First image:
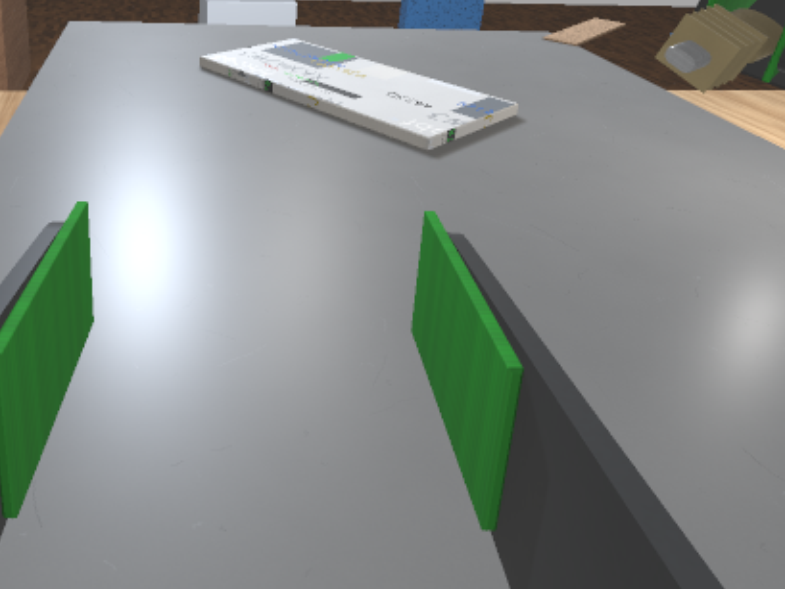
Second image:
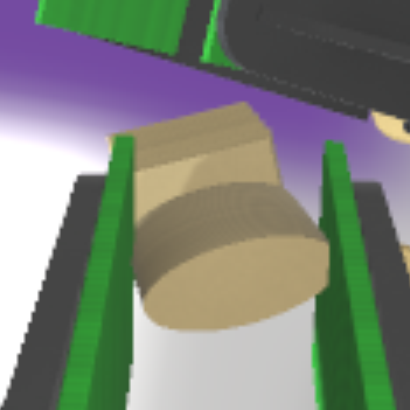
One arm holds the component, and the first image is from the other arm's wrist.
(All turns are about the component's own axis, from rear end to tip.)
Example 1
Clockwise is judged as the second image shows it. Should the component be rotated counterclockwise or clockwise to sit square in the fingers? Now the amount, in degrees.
clockwise, 14 deg

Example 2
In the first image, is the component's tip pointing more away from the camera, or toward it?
toward

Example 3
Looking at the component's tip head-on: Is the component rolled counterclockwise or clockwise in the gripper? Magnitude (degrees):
clockwise, 14 deg

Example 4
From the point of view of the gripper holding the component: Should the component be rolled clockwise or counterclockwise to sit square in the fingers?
clockwise

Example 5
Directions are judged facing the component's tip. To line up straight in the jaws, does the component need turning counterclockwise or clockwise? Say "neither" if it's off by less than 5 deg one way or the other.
counterclockwise
